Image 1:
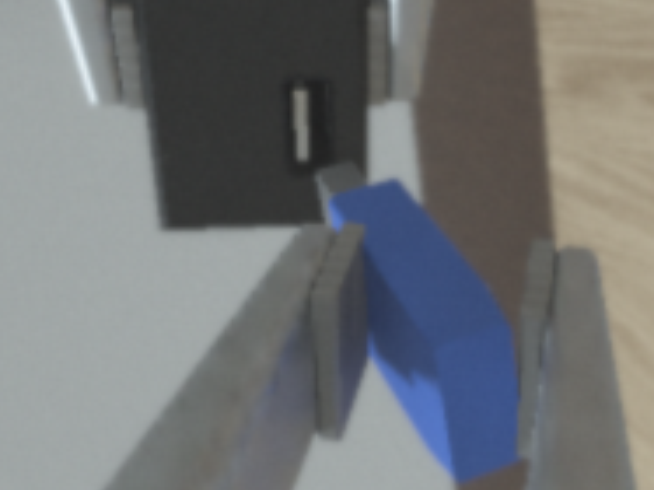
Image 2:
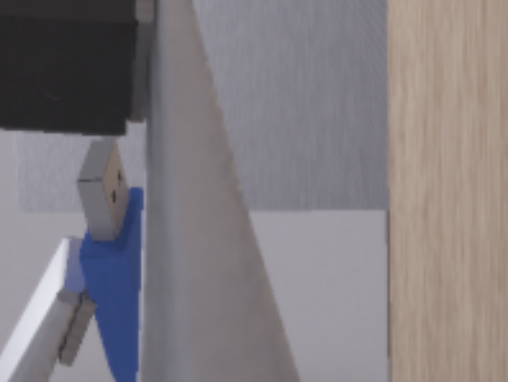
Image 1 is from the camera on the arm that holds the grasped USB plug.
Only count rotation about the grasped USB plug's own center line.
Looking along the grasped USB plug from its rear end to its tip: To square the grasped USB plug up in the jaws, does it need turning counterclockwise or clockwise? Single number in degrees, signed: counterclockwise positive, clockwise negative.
-8

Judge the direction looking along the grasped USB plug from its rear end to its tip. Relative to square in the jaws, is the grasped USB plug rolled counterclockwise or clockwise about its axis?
Counterclockwise

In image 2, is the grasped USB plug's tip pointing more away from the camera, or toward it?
Toward

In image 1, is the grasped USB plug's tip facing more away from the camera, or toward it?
Away
